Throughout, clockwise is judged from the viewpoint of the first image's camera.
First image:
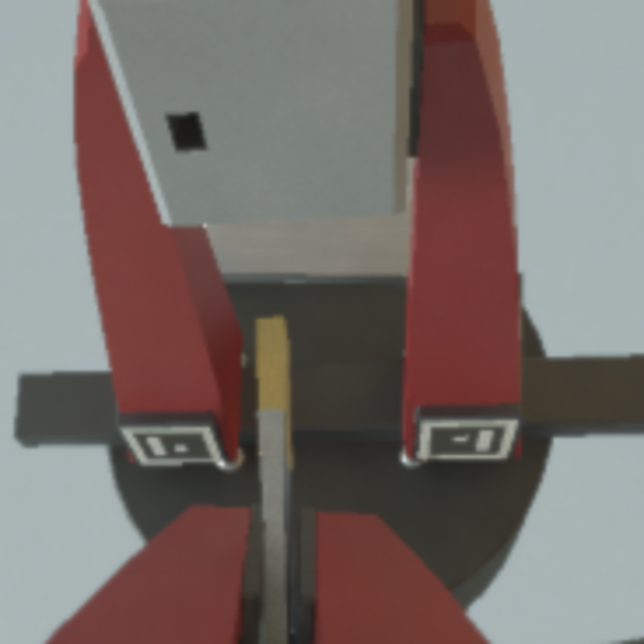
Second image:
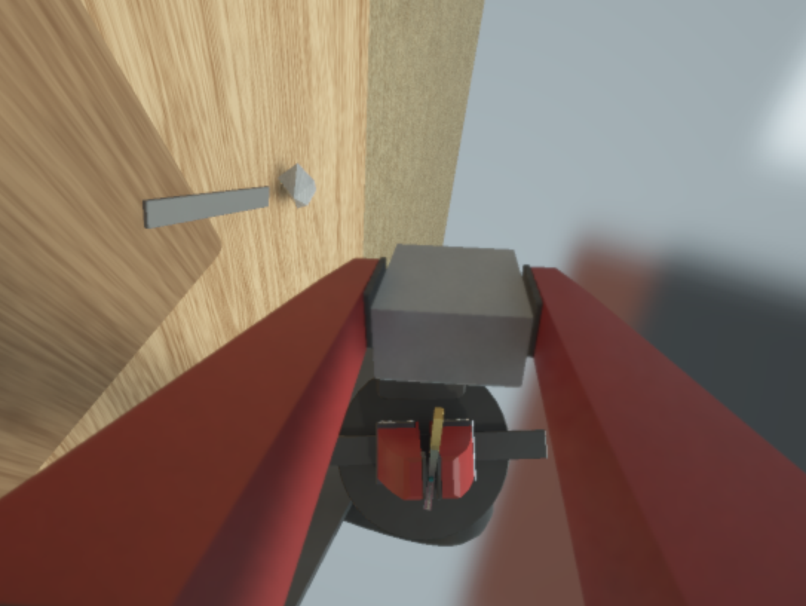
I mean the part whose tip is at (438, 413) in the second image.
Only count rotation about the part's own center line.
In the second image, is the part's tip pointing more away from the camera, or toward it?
toward
